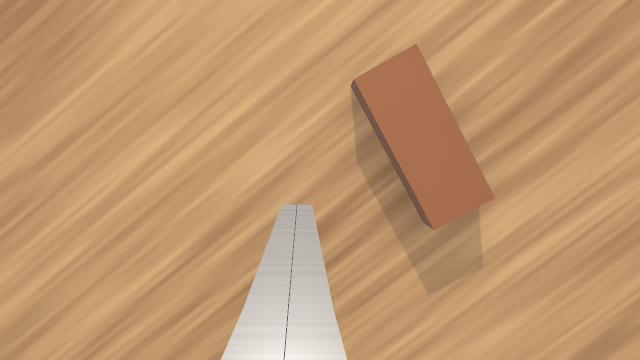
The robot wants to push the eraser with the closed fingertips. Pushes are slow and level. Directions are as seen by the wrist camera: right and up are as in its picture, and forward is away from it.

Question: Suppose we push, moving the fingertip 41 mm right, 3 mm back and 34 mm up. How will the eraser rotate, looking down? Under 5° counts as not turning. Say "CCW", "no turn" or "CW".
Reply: CW

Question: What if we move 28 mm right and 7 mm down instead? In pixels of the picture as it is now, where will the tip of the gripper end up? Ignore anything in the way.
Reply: [386, 231]

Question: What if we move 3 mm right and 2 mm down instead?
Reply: [306, 216]

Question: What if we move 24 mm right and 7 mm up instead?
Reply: [373, 187]
